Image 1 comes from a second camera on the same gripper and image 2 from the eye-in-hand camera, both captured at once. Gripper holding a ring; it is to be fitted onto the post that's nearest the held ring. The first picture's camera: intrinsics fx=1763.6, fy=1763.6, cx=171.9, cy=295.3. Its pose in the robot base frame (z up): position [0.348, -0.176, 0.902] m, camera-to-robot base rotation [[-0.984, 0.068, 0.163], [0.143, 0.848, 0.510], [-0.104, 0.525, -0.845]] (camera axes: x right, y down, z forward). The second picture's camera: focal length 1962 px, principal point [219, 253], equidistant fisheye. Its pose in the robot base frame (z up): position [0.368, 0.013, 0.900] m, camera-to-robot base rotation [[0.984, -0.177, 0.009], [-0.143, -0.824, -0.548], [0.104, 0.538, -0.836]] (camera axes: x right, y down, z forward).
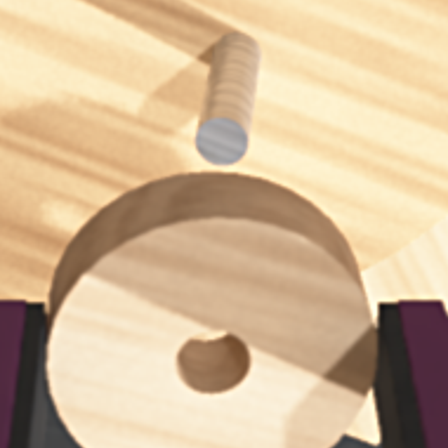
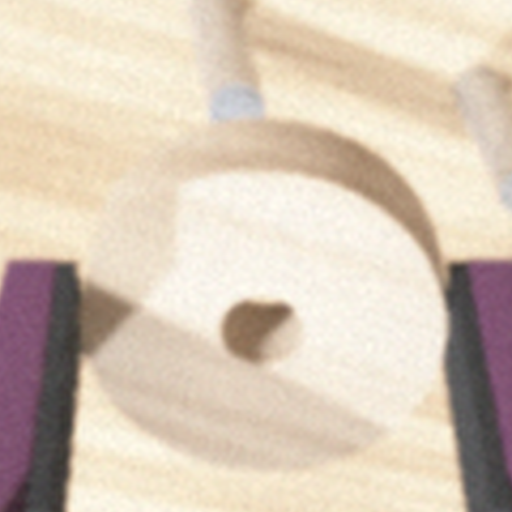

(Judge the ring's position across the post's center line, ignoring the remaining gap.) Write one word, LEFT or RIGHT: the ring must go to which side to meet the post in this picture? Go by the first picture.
LEFT
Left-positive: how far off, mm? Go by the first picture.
-1.3 mm
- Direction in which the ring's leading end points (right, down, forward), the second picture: [0.06, -0.54, 0.84]
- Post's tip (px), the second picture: [237, 109]
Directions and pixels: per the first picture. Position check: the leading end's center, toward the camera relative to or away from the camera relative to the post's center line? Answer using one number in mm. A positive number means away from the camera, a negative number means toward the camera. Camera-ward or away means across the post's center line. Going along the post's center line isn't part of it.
1.6
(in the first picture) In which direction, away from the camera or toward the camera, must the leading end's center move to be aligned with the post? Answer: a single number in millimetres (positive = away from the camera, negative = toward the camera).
-1.6
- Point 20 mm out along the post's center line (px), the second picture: [260, 209]
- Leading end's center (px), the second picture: [266, 269]
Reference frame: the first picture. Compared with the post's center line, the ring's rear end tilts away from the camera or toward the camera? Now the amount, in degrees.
Toward, 1°
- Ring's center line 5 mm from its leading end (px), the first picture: [209, 337]
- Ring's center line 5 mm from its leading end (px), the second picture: [263, 300]
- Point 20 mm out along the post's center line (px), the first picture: [206, 228]
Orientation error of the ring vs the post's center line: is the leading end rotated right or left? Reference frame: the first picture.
Left
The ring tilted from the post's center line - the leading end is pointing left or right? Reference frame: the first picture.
Left
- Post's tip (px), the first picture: [221, 142]
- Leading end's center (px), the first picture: [205, 309]
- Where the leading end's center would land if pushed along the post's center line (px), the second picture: [226, 95]
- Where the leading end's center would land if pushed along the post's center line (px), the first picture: [231, 156]
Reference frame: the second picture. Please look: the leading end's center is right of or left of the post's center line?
Left
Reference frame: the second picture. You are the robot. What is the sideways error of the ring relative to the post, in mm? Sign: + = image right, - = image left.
-0.7 mm
